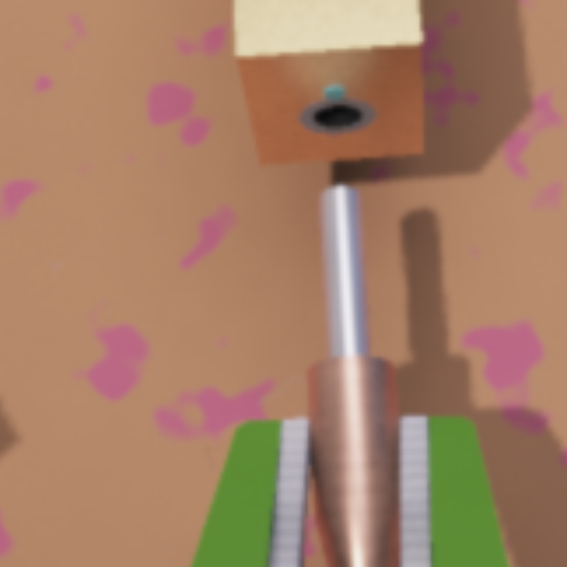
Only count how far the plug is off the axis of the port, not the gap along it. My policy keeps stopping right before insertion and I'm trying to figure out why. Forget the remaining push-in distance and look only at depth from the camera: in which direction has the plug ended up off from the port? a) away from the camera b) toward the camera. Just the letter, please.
a

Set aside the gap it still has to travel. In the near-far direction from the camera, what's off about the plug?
It's too far from the camera.
